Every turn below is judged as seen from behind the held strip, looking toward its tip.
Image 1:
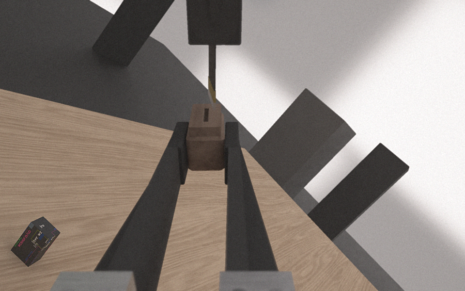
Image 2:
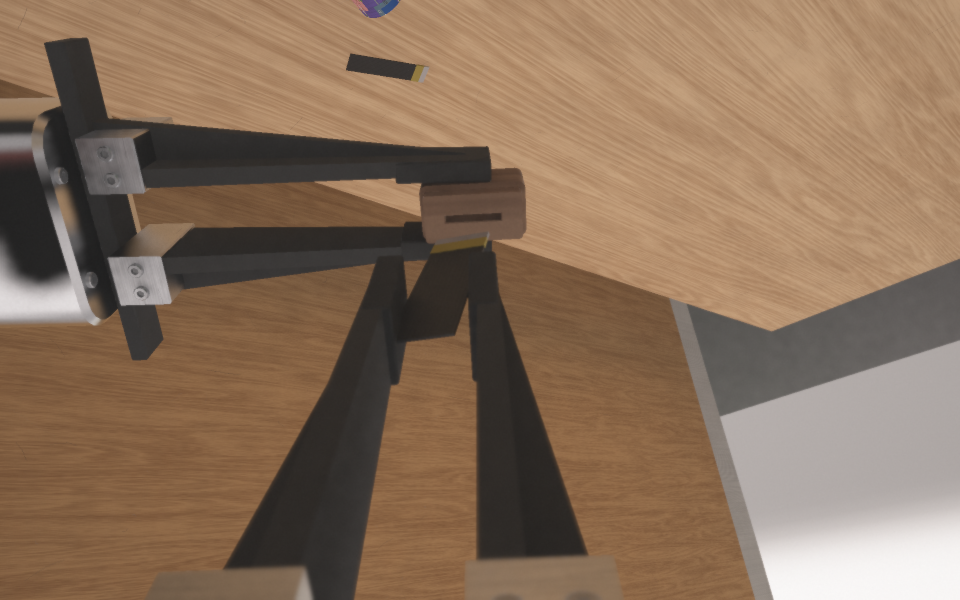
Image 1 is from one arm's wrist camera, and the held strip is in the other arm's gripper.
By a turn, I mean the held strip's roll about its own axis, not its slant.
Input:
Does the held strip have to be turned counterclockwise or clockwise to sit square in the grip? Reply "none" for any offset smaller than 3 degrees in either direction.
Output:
Clockwise

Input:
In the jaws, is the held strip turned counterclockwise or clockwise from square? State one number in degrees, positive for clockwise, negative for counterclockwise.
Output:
-11
